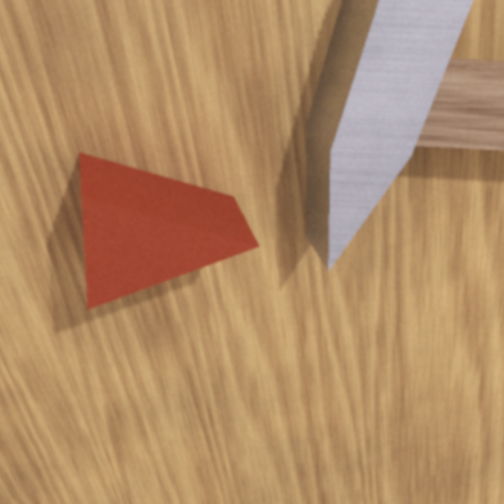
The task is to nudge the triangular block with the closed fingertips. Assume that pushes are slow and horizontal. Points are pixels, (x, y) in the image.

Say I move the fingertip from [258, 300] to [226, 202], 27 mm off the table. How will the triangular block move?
It slides, and turns counterclockwise by about 35° (seen from above).
